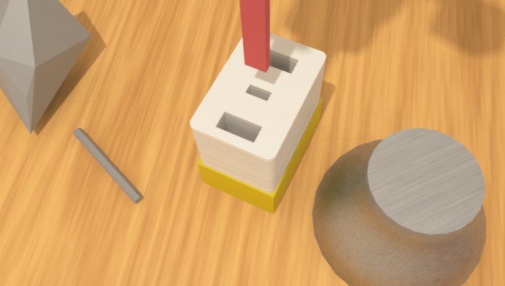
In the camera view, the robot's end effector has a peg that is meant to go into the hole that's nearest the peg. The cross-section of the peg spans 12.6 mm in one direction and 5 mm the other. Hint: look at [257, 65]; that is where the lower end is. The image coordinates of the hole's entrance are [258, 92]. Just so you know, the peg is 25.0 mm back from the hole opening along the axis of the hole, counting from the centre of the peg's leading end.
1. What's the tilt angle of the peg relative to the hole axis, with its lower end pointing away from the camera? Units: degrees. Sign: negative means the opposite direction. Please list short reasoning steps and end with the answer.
Lower end at [257, 65]
30 mm back along its center line: [255, 27]
If it were straight, that would be at [255, 26]
The difference has a component of 0.2 px nearer to the camera
At about 1.65 px/mm, that's 0.2 / 1.65 = 0.1 mm
Its back end leans asin(0.1 / 30) = 0° that way
Answer: 0
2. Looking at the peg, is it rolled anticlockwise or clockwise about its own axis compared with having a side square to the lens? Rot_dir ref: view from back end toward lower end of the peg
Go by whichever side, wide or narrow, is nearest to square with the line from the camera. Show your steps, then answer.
Across its lower end, its midline runs from [246, 61] to [268, 69]
Square to the camera, that would run from [245, 65] to [269, 64]
So it's rolled about 28° clockwise
Answer: Clockwise
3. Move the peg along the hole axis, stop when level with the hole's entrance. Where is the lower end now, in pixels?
[258, 91]
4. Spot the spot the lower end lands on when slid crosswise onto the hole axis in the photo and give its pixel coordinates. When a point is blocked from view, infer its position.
[257, 66]
